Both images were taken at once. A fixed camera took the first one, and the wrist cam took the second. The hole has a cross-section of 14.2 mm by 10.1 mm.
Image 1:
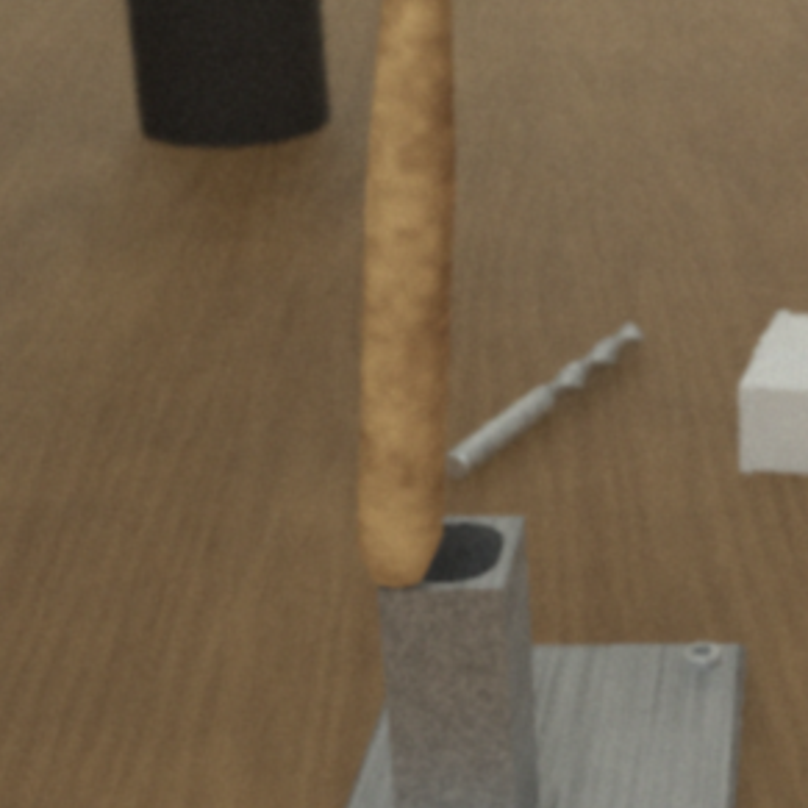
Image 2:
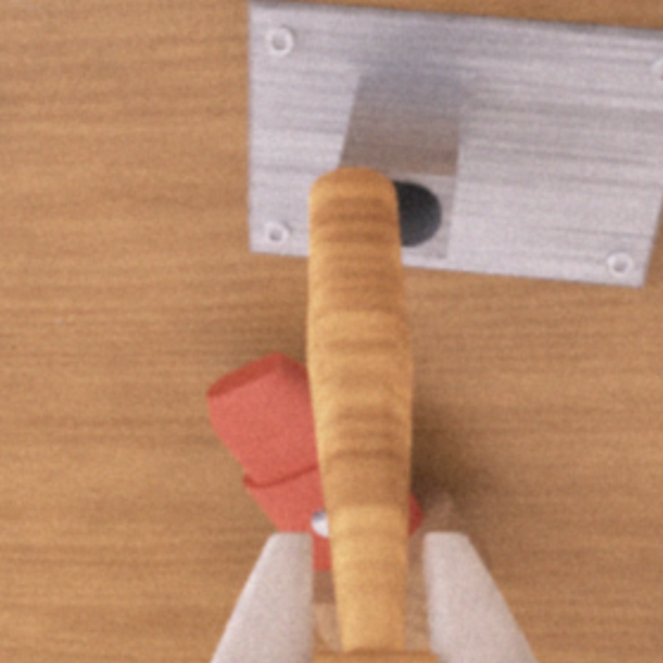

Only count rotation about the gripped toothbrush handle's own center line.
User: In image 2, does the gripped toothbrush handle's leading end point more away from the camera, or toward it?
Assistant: away
